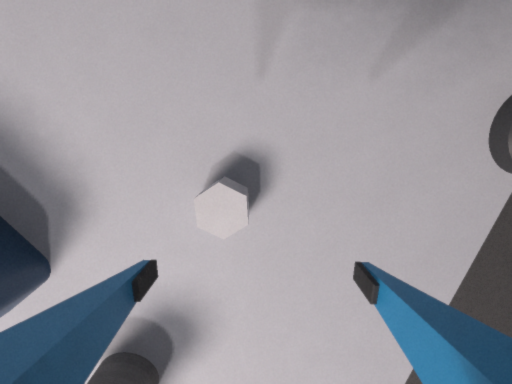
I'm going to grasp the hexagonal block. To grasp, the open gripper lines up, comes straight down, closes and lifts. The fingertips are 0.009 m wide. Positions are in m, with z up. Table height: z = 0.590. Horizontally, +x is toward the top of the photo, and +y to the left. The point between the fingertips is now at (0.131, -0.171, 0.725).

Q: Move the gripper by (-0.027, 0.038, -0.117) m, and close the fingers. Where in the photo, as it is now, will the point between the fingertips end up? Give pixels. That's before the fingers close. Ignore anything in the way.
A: (217, 224)

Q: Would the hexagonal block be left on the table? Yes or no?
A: Yes
